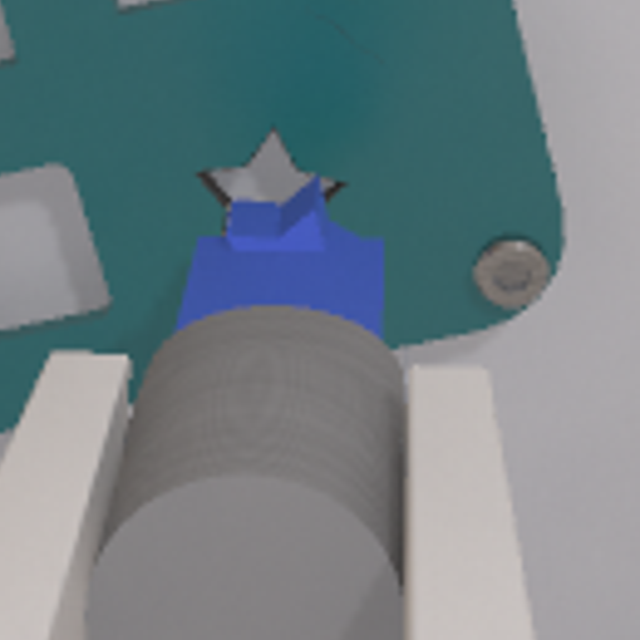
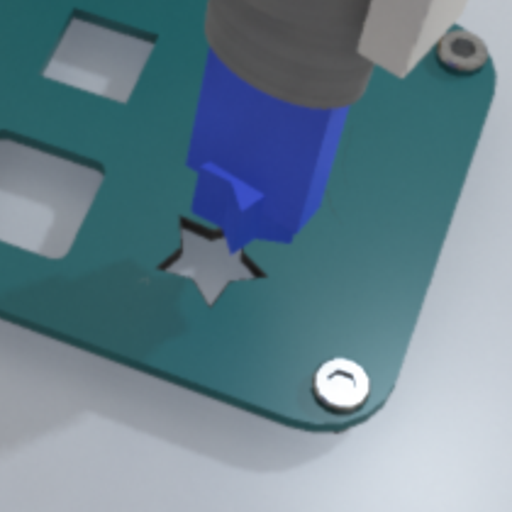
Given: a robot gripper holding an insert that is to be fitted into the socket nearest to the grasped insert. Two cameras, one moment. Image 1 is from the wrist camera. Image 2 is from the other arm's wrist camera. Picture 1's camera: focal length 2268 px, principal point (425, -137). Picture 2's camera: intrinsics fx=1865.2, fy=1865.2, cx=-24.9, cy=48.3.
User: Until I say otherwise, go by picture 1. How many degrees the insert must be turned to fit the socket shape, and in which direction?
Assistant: 14.7° counterclockwise
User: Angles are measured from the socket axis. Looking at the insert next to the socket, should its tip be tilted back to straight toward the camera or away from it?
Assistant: Its tip should be tilted back toward the camera.
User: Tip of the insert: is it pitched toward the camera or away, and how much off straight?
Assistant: Away, 5.1°
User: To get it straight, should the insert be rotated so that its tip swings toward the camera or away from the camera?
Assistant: Toward the camera
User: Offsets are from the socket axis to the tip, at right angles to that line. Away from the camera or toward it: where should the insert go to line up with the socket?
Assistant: Away from it
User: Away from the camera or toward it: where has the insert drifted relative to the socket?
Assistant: Toward it
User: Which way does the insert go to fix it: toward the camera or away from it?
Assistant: Away from the camera, 1.6 mm.
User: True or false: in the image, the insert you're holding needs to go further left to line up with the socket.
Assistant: True
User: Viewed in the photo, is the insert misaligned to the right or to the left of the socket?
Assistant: Right
